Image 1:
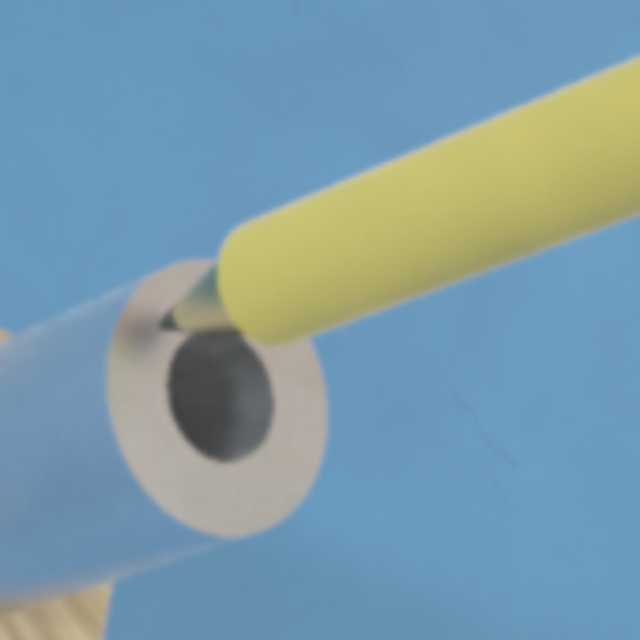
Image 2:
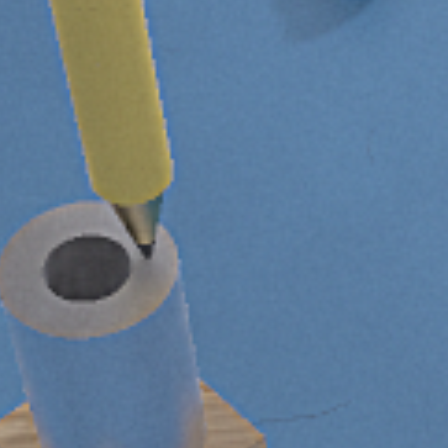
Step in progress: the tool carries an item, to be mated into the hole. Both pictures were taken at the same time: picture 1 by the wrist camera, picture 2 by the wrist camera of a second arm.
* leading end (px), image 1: [163, 324]
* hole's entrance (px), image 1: [221, 394]
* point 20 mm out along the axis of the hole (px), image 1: [381, 331]
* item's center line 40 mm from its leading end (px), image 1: [499, 191]
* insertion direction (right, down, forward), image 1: [-0.73, 0.39, 0.56]
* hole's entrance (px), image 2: [87, 268]
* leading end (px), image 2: [148, 255]
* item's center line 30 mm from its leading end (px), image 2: [109, 69]
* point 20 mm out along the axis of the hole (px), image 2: [61, 150]
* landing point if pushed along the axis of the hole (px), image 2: [148, 256]
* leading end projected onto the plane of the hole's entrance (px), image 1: [162, 325]
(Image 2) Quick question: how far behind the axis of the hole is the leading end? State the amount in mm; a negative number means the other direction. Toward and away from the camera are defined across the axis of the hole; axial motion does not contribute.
+0.1
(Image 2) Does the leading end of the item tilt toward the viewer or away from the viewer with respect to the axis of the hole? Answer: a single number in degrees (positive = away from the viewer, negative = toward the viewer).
-1
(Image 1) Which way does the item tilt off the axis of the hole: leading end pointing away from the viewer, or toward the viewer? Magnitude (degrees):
away, 1°
